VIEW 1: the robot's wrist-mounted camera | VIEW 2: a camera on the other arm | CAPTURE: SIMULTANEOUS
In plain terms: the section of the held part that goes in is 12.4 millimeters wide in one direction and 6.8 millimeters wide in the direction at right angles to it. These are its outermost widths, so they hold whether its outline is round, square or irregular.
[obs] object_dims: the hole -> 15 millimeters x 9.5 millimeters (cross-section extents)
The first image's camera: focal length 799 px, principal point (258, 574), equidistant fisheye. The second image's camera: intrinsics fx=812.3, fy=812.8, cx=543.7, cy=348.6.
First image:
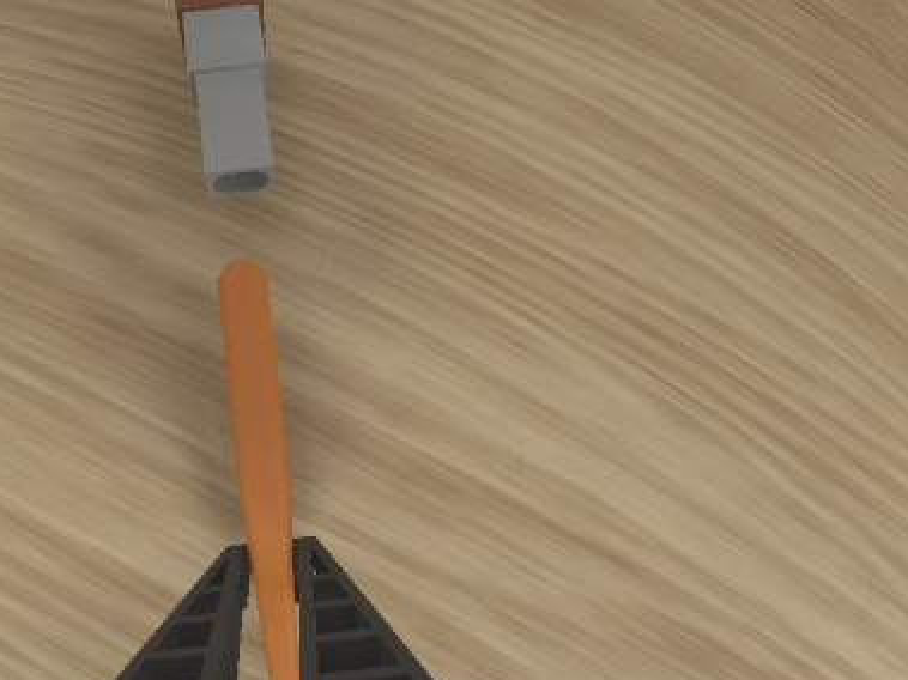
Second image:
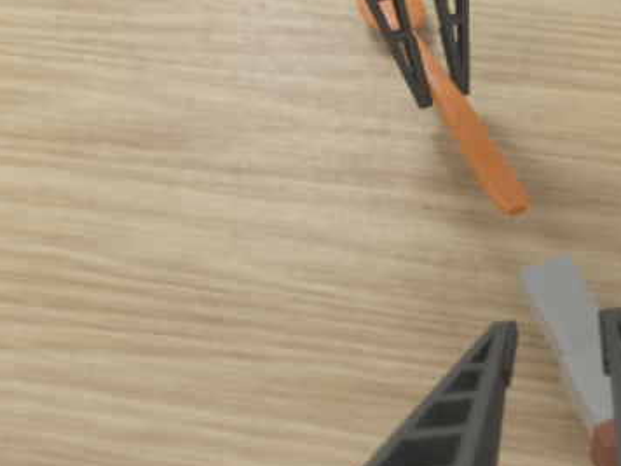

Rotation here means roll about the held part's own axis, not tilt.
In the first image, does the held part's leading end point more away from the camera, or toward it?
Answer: Away
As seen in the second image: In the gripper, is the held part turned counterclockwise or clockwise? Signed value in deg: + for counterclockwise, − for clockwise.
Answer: 0
